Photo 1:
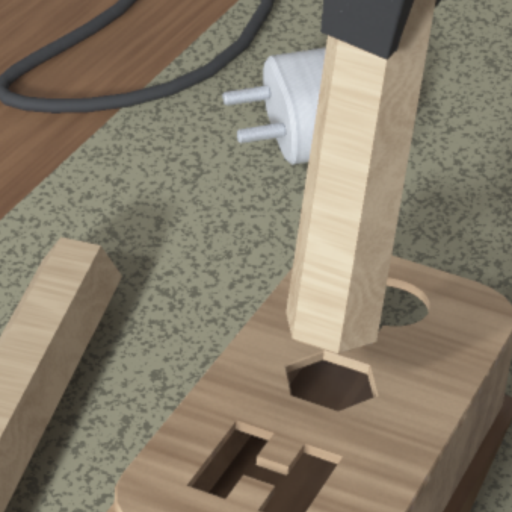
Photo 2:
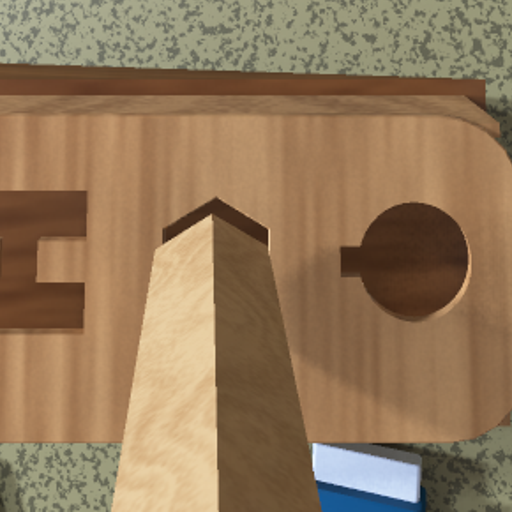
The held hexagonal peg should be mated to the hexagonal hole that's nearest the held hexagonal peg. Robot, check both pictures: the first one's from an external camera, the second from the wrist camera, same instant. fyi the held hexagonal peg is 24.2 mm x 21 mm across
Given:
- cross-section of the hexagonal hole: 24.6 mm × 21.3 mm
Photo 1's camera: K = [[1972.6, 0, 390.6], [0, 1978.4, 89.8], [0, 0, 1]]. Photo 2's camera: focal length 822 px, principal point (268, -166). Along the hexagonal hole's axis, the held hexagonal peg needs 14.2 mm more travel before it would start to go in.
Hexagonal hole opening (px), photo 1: (331, 380)
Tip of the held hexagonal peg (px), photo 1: (330, 331)
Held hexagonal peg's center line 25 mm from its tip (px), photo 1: (344, 242)
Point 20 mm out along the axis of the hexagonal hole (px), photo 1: (340, 313)
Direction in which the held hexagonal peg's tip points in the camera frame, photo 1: [-0.15, 0.91, 0.39]
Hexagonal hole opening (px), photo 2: (216, 261)
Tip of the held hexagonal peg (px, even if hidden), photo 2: (211, 279)
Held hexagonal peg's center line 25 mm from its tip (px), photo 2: (212, 344)
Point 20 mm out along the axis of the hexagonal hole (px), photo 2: (209, 304)
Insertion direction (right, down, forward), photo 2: [0.00, 0.13, 0.99]
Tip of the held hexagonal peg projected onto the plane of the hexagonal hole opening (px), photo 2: (216, 251)
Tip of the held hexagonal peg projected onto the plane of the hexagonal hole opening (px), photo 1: (323, 377)
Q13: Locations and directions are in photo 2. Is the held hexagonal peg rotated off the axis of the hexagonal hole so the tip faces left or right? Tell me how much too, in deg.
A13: 4 degrees left
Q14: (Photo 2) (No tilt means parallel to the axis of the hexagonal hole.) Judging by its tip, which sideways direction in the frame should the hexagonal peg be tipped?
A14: Right
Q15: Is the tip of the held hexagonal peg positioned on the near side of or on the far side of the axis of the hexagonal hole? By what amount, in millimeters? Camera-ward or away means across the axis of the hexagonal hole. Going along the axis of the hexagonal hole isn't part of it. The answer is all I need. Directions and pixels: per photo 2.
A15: 1.9 mm to the near side
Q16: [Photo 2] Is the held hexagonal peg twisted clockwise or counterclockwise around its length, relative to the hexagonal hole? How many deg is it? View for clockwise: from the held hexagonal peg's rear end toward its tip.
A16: 0 degrees
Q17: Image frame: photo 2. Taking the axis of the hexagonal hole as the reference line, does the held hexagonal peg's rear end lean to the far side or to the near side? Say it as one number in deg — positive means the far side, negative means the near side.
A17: -1
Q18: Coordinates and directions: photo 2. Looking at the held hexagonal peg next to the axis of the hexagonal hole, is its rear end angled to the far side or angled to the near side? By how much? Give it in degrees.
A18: 1 degree to the near side
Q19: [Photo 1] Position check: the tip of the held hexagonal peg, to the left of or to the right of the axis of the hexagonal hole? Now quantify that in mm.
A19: 1.8 mm left
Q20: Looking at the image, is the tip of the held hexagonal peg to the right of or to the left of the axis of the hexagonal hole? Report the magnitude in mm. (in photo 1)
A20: 1.8 mm left
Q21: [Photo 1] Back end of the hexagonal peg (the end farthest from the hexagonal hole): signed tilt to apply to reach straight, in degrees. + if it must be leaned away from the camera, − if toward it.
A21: -4°
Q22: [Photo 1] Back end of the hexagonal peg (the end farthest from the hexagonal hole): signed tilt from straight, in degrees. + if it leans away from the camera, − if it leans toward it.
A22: 4°
